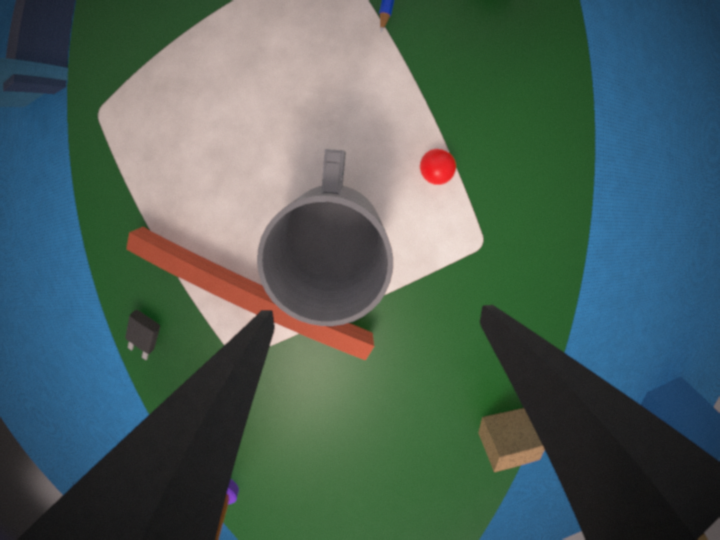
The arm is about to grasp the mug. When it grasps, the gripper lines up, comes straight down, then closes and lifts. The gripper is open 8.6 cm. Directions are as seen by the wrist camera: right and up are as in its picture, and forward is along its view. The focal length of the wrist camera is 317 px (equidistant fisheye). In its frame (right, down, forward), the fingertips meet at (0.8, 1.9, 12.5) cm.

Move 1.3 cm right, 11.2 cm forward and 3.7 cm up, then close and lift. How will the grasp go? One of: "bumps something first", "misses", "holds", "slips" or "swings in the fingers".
holds
